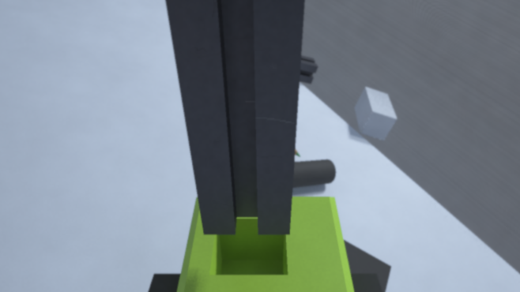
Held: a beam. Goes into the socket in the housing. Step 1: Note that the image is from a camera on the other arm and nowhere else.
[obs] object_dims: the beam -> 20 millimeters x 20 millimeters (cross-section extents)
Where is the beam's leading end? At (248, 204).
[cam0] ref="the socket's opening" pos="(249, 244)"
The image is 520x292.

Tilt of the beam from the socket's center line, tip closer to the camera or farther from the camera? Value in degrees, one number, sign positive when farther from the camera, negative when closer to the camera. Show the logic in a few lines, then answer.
If it were straight, the beam would be seen about 46° from end-on
It's seen about 46° from end-on
Its back end leans 46 - 46 = 0°
So: 0
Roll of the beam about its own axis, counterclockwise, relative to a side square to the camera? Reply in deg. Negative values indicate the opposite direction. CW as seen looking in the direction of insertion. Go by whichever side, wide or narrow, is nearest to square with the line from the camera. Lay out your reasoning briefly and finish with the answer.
Across its tip, its midline runs from (208, 204) to (287, 204)
Square to the camera, that would run from (208, 206) to (287, 203)
So it's rolled about 4° clockwise
So: -4
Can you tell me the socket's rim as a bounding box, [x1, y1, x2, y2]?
[209, 218, 288, 275]
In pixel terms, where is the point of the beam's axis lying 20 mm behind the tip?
(245, 138)
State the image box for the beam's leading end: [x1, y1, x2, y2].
[203, 179, 289, 234]
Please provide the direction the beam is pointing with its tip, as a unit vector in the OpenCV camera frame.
[0.00, 0.75, 0.66]
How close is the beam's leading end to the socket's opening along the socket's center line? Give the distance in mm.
15.6 mm
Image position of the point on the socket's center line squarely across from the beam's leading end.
(248, 204)
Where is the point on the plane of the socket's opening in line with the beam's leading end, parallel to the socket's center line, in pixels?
(249, 245)
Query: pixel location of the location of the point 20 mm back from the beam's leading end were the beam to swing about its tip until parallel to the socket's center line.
(245, 138)
